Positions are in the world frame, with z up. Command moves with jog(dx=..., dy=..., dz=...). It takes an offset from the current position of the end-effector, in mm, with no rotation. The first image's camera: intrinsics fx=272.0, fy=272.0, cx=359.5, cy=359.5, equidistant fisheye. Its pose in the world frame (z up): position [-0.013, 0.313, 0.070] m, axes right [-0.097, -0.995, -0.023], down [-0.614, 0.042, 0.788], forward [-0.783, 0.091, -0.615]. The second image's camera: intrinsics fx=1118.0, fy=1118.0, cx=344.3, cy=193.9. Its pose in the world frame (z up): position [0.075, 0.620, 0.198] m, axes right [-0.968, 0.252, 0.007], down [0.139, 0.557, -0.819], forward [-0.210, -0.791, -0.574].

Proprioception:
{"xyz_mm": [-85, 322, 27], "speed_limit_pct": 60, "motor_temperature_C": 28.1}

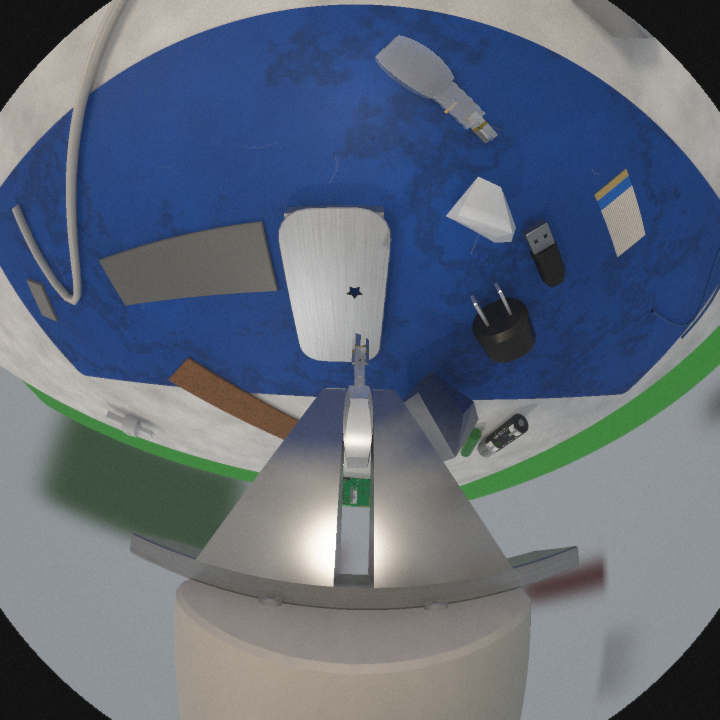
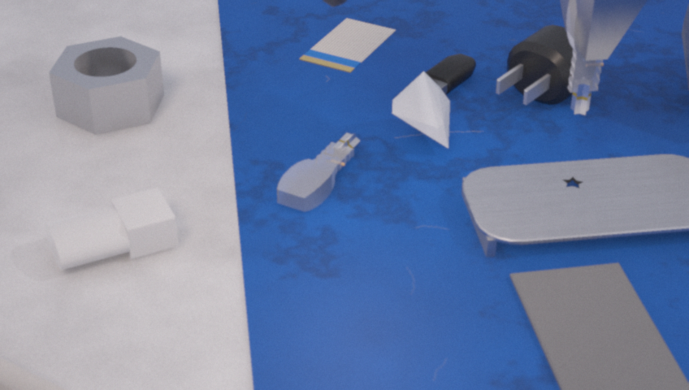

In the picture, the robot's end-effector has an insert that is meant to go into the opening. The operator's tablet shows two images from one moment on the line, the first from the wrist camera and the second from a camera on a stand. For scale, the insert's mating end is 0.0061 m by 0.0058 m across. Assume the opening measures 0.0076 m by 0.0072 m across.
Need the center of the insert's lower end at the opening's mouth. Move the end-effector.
jog(dx=0, dy=3, dz=-27)
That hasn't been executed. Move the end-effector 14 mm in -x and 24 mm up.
jog(dx=-14, dy=0, dz=24)
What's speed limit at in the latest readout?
60%
